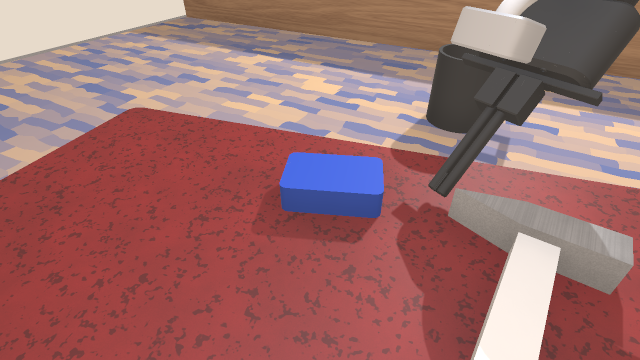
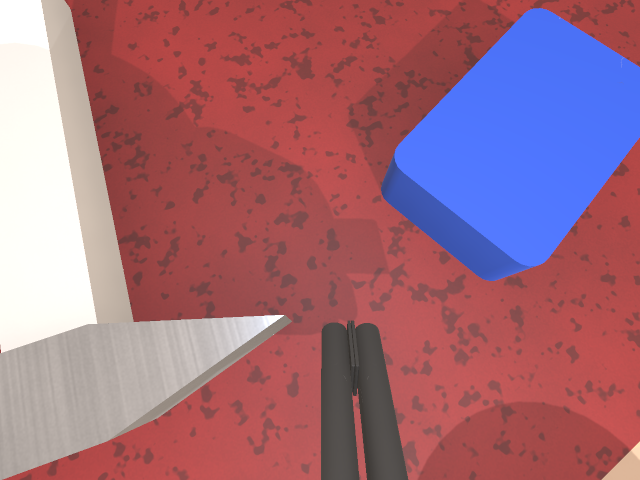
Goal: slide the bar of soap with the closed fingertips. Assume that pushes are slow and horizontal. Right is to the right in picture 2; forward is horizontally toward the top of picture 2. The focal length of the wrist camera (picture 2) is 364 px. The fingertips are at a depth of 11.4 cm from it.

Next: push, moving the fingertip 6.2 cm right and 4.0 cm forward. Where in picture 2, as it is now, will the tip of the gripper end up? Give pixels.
[528, 213]

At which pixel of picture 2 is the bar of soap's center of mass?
[515, 143]

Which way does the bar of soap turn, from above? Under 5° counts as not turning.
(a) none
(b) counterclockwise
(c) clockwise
b

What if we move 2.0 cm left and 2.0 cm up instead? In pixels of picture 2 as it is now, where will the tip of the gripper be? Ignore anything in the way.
[281, 332]

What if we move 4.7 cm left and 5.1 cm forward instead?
[211, 184]
